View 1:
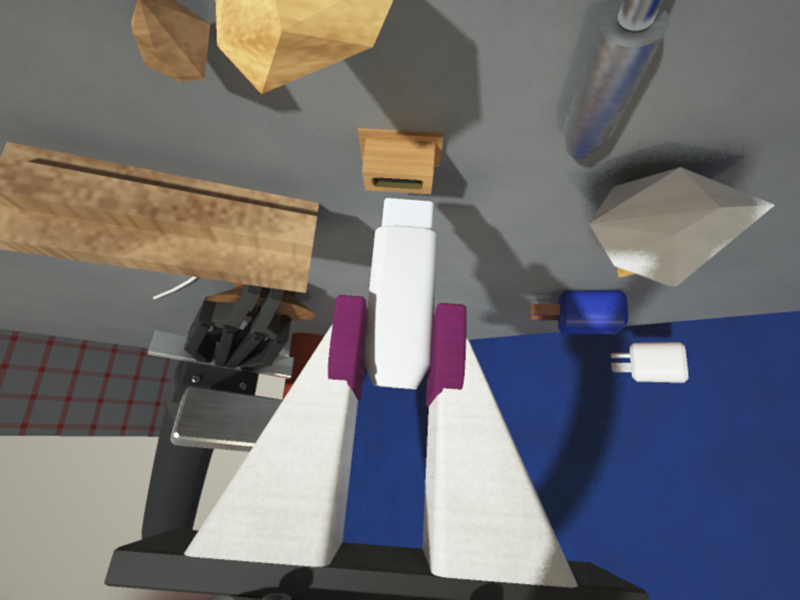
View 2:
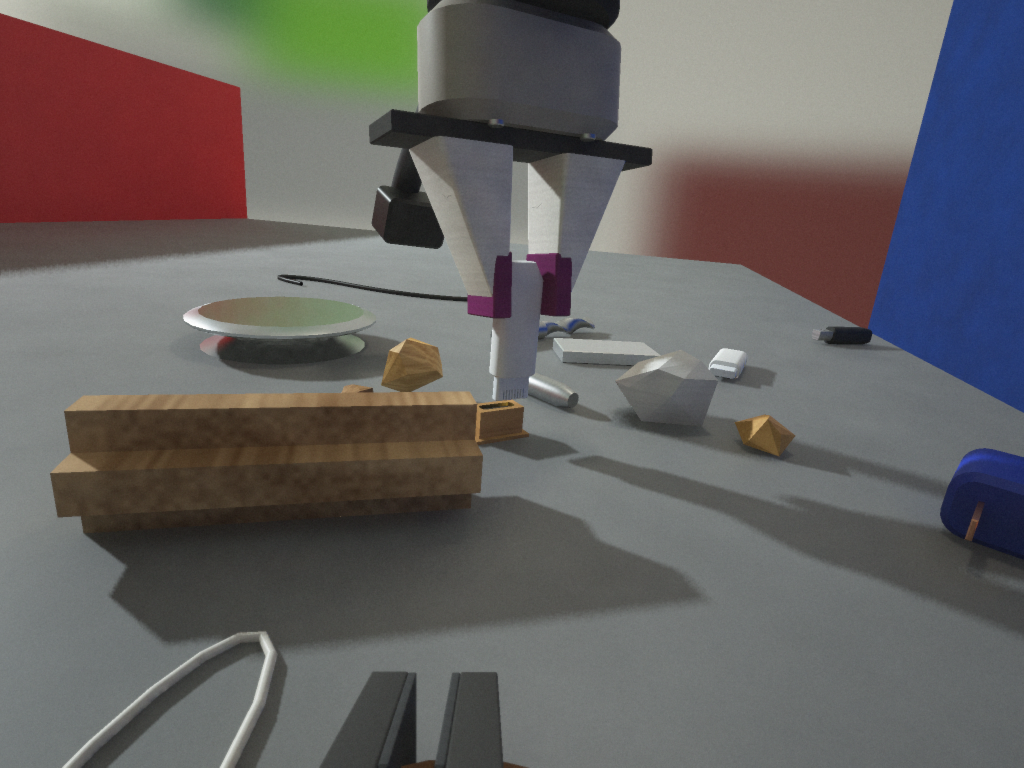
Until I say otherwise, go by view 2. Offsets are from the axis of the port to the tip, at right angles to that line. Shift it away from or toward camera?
Away
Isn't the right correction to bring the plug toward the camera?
No
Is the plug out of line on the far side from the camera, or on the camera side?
On the camera side, 1.1 mm.
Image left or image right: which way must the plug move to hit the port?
Image left
